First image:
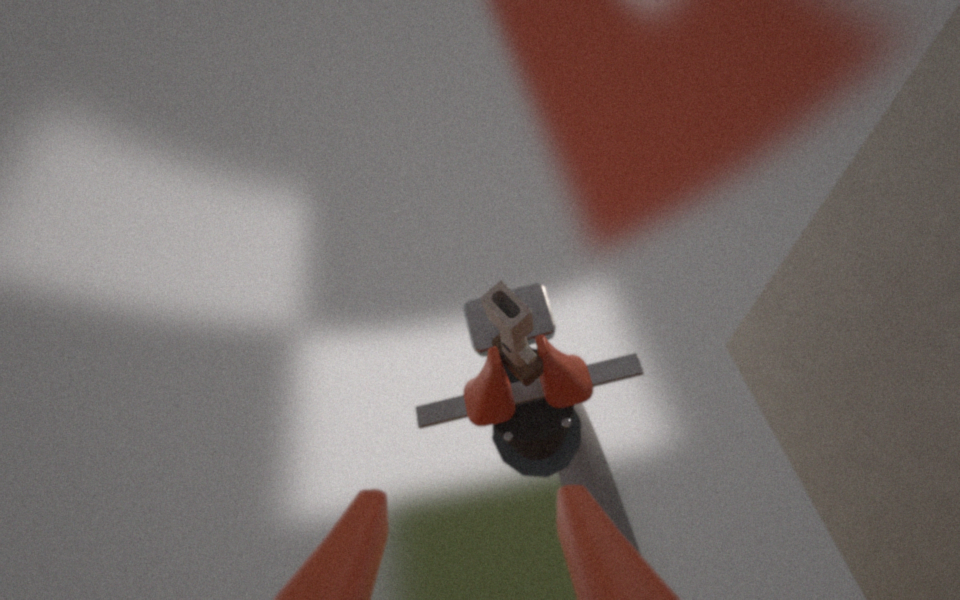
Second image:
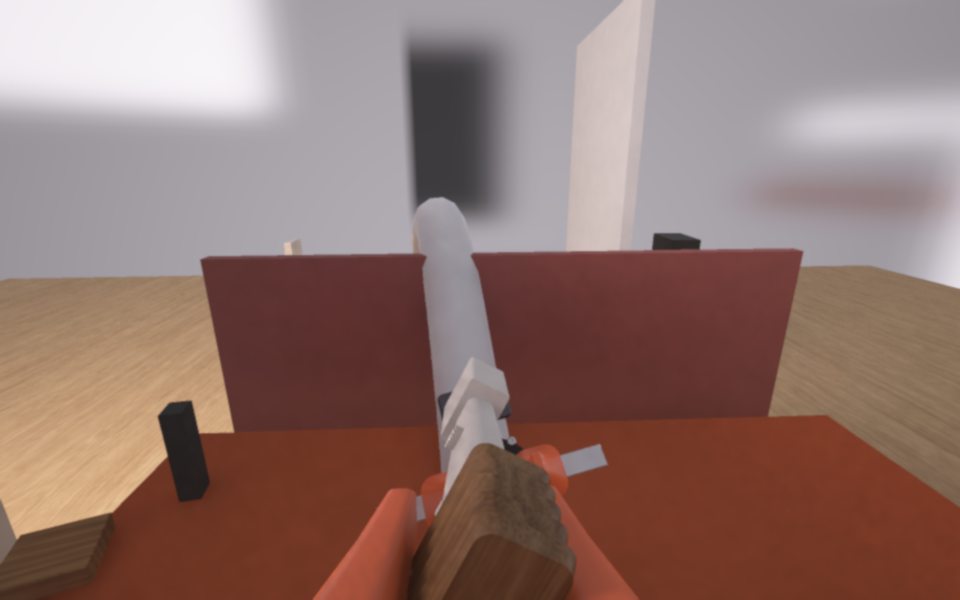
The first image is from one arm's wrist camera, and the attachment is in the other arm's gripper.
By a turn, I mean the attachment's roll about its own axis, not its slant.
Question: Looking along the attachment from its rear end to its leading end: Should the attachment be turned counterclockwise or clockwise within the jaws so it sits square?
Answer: Counterclockwise
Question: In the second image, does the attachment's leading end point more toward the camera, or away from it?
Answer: Away
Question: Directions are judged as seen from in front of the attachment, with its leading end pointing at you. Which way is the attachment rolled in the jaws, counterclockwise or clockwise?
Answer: Counterclockwise
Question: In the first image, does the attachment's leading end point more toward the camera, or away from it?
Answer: Toward
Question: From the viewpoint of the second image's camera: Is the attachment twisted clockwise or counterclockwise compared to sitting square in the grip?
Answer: Clockwise
